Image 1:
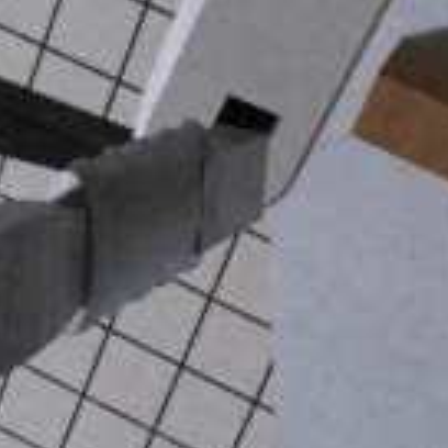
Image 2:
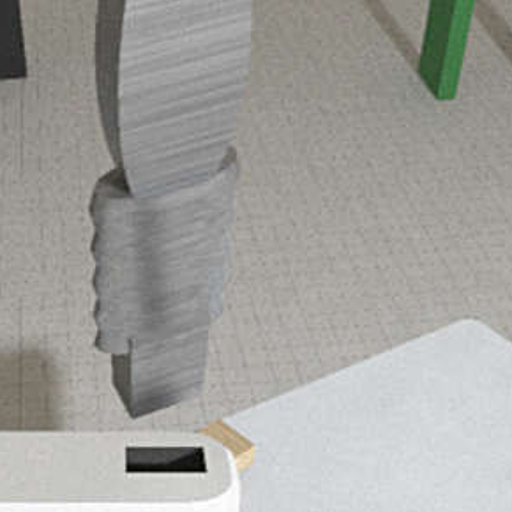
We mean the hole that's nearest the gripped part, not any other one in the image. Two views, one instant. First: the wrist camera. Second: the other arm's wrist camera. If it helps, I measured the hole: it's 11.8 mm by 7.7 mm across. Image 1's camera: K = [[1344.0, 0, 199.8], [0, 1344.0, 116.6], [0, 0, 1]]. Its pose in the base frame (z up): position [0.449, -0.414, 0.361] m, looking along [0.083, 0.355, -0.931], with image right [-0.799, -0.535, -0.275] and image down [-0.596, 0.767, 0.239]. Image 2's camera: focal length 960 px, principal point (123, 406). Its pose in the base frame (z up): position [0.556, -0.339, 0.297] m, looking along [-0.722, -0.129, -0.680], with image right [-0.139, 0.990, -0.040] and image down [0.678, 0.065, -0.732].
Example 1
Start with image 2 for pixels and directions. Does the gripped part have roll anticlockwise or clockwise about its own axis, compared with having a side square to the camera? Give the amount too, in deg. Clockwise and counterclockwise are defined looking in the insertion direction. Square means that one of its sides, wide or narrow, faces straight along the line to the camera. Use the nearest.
Anticlockwise, 27°
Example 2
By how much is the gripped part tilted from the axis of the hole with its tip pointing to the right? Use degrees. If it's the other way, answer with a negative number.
-1
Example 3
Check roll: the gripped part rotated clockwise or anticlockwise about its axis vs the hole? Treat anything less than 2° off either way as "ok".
Anticlockwise
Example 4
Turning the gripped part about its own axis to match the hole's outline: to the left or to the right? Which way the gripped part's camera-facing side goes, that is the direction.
Left
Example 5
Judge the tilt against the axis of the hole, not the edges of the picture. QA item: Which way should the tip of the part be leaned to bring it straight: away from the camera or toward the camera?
The tip should be leaned 28° toward the camera.
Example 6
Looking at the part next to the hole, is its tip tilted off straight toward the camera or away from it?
Its tip is tilted off away from the camera.
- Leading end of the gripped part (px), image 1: (241, 170)
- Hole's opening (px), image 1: (236, 142)
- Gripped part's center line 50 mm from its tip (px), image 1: (6, 282)
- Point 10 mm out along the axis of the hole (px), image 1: (234, 175)
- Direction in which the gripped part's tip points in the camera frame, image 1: [0.46, -0.17, 0.87]
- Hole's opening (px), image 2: (165, 459)
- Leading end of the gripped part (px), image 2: (156, 390)
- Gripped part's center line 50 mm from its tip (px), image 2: (170, 94)
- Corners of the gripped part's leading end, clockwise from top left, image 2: (114, 385), (180, 362), (199, 395), (132, 419)
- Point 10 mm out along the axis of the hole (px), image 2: (166, 398)
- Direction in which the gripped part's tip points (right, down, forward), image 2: [0.00, 0.58, 0.81]
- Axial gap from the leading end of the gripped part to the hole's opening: 11 mm
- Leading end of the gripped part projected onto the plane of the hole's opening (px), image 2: (155, 458)
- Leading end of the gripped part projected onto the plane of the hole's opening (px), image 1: (243, 134)
